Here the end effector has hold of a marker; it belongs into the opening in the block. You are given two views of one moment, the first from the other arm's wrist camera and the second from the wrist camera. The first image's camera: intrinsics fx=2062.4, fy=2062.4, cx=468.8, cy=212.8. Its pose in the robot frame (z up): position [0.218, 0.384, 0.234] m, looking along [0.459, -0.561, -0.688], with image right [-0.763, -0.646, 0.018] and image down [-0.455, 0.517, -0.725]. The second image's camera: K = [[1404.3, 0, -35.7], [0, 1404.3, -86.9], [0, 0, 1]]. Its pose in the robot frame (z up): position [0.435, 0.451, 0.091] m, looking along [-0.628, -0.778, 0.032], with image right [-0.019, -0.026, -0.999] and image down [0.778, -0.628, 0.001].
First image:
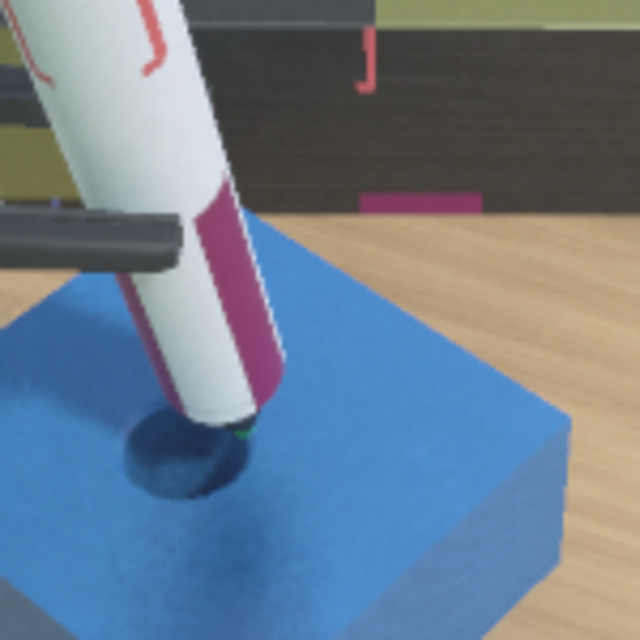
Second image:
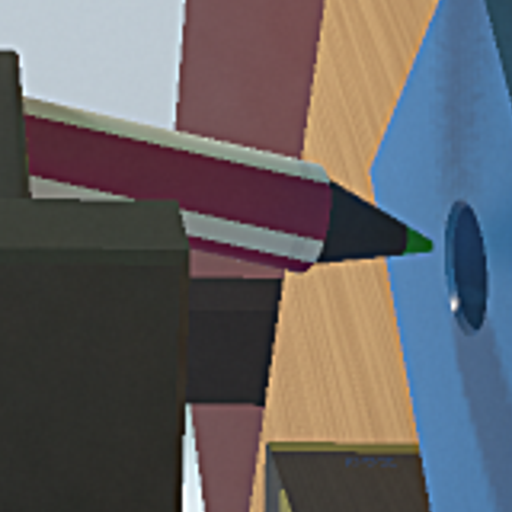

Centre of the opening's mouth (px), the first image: (185, 445)
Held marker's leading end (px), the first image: (244, 432)
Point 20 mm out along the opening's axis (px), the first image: (173, 338)
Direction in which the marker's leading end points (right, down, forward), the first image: [0.06, 0.52, 0.85]
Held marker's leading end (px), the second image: (431, 246)
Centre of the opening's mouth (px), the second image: (465, 267)
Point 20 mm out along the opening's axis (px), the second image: (313, 266)
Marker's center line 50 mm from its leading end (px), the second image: (85, 167)
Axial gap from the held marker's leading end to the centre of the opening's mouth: 2.1 mm
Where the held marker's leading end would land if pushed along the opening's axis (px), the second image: (447, 246)
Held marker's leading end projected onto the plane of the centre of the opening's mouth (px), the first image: (245, 443)

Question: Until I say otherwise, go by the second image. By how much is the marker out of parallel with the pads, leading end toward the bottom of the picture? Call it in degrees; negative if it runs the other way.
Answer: 15

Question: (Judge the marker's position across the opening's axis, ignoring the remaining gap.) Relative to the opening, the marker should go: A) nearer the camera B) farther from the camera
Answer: A

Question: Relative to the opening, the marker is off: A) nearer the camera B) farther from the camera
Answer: B

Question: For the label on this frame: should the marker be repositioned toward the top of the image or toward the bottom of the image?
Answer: Bottom

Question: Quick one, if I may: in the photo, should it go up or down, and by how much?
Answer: Down, 2.7 mm

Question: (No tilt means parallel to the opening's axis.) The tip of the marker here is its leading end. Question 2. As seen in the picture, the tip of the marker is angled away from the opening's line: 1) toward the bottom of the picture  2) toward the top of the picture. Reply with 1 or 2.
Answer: 1

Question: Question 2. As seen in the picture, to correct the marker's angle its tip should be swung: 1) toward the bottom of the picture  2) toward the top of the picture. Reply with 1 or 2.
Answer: 2

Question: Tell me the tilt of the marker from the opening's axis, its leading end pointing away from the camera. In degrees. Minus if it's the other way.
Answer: 10

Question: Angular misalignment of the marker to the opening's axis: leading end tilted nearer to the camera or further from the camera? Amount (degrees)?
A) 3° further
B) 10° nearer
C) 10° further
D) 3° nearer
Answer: C

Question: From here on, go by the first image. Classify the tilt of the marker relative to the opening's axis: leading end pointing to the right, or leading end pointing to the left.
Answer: Right

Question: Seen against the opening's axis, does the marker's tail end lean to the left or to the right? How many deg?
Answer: Left, 7°

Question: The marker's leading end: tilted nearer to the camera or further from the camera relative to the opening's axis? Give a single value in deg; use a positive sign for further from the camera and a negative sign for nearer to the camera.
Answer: 14

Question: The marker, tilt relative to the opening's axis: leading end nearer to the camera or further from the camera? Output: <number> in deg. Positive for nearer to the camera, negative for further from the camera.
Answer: -14
